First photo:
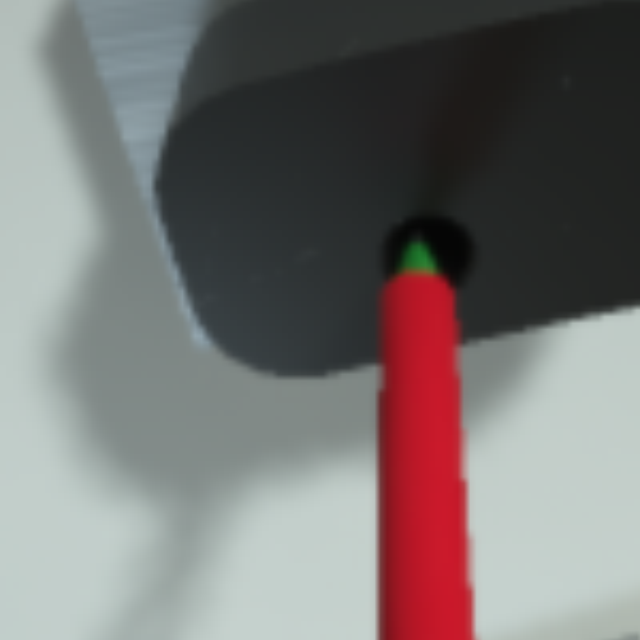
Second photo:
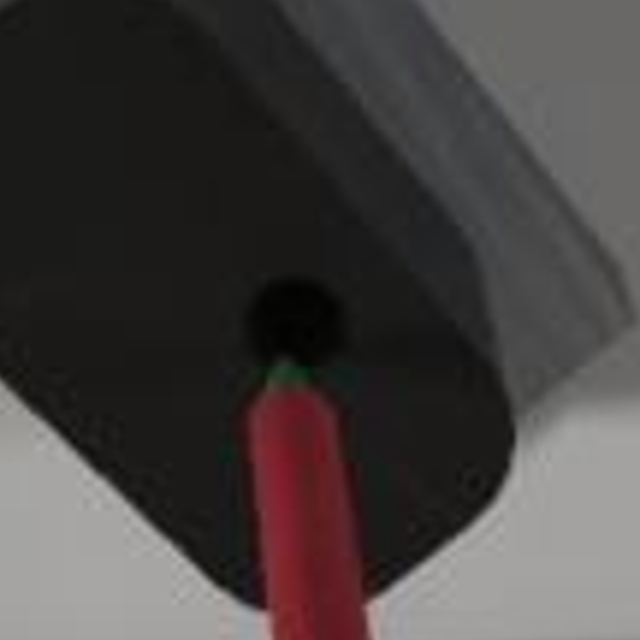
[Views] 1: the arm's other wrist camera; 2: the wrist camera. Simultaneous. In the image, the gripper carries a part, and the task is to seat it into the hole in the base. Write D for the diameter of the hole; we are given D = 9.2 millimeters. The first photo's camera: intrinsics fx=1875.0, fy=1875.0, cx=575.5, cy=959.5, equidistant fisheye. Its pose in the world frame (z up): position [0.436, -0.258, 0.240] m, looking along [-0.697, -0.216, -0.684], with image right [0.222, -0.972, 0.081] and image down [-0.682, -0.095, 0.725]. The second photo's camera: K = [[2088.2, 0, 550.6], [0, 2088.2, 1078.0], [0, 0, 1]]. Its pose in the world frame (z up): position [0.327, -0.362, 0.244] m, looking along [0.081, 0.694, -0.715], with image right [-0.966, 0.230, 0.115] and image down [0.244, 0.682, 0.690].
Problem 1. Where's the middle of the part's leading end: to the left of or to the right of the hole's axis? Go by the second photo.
left

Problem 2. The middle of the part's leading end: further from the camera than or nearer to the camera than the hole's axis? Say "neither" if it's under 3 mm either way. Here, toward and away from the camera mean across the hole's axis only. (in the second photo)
neither

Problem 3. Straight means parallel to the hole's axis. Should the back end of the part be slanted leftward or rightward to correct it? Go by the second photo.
It should be slanted leftward.

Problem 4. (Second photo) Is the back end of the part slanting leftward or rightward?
It slants rightward.
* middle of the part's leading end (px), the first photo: [415, 237]
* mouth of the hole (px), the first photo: [428, 256]
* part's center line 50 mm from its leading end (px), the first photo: [422, 491]
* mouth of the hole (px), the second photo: [298, 329]
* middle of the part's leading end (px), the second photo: [282, 354]
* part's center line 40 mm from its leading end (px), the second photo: [310, 559]
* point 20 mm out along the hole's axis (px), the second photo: [304, 427]
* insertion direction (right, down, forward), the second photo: [-0.11, -0.69, 0.72]
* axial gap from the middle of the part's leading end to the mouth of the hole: 0 mm
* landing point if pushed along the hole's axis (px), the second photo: [282, 353]
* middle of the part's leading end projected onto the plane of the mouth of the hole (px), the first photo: [415, 236]
